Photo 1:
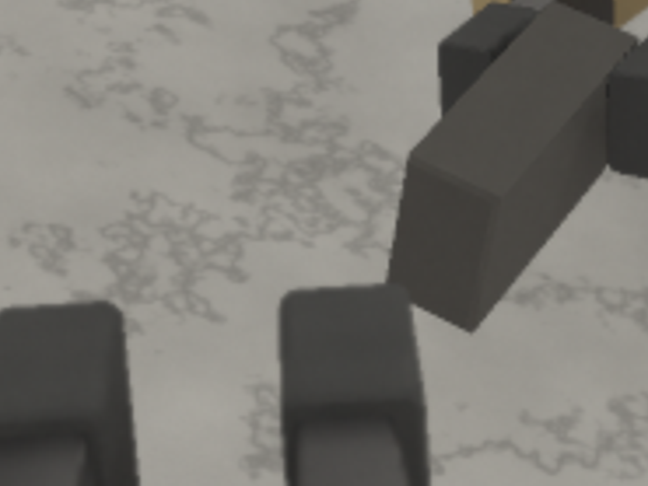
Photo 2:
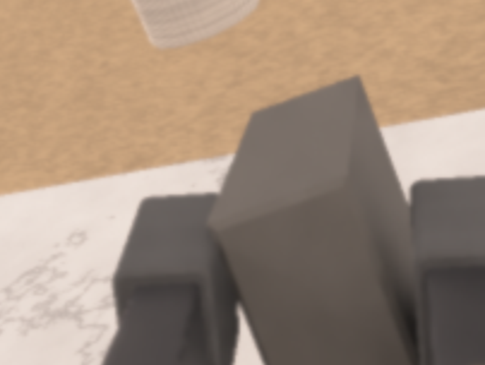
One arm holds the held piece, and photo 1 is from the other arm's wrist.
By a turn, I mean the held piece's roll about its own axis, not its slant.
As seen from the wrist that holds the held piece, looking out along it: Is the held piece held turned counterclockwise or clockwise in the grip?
counterclockwise
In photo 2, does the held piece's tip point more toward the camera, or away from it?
away
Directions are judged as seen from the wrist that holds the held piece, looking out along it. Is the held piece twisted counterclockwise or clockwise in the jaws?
counterclockwise
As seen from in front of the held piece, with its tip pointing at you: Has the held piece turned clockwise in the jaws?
yes
